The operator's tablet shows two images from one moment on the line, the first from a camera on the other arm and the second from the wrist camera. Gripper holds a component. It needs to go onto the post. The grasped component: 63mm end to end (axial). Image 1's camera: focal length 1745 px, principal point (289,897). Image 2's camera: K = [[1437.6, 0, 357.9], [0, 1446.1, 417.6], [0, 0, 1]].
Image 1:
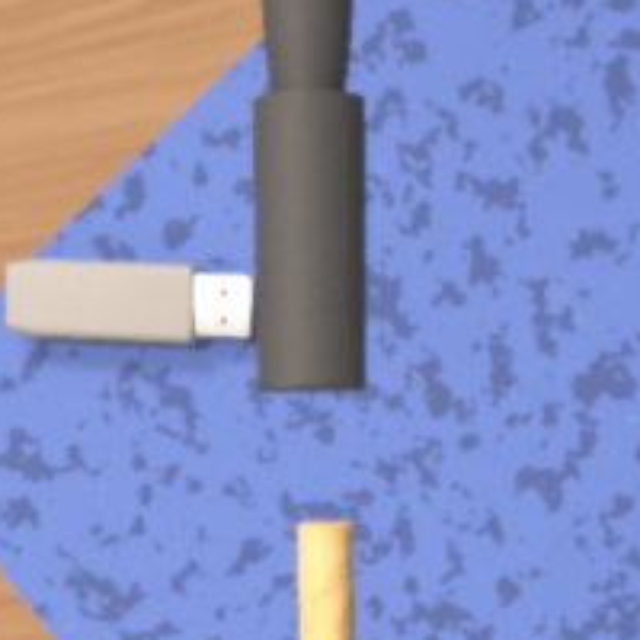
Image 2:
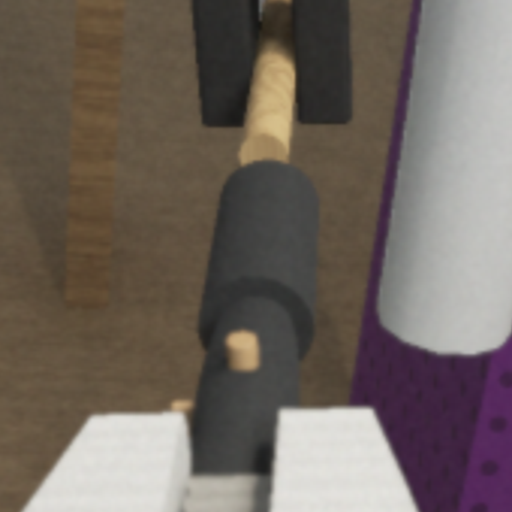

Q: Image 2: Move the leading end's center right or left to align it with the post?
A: left
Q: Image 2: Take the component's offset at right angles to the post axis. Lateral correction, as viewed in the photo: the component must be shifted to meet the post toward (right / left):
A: Left
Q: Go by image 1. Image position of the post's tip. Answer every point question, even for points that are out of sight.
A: (326,522)
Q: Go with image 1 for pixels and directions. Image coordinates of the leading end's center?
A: (312,390)
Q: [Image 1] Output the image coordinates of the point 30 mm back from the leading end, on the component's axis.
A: (307,27)
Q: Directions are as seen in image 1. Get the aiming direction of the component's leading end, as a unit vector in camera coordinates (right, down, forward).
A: [0.02, 0.97, 0.26]
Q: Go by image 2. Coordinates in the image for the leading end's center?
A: (269,205)
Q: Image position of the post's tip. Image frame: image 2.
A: (263,156)
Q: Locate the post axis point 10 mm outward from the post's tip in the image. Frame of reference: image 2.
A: (258,197)
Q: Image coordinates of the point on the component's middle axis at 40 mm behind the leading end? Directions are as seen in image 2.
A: (244,434)
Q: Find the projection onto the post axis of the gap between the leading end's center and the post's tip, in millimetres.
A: 12 mm
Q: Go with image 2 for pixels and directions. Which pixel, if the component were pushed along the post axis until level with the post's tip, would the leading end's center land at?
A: (274,157)
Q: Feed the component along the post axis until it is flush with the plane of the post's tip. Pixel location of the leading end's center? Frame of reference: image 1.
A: (313,523)
